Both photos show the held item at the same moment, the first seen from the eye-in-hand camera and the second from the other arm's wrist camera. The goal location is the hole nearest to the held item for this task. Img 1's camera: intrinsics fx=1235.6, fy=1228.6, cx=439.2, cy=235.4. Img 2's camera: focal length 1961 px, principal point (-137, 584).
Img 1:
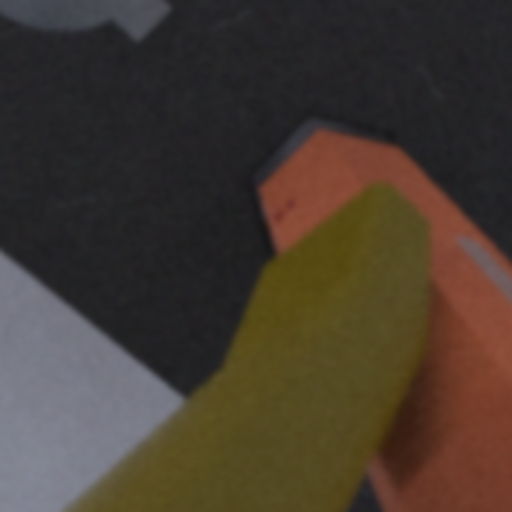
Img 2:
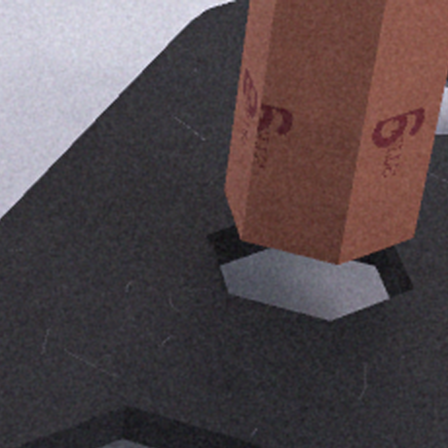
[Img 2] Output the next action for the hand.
It's lined up and straight, so slide it straight in.
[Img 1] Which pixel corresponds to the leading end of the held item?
(340, 206)
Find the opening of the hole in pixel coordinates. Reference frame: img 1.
(332, 196)
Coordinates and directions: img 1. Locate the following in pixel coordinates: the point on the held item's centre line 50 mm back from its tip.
(423, 335)
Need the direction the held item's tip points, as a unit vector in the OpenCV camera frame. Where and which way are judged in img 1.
[-0.25, -0.29, 0.92]
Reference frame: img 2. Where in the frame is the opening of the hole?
(307, 261)
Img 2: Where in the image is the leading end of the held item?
(317, 213)
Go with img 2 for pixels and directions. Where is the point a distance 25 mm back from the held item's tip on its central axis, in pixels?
(350, 17)
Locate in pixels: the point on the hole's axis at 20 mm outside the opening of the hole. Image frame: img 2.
(332, 112)
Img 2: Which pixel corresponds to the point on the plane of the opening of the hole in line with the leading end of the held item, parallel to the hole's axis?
(309, 261)
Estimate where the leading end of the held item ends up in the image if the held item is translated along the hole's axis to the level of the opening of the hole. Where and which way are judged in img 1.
(332, 194)
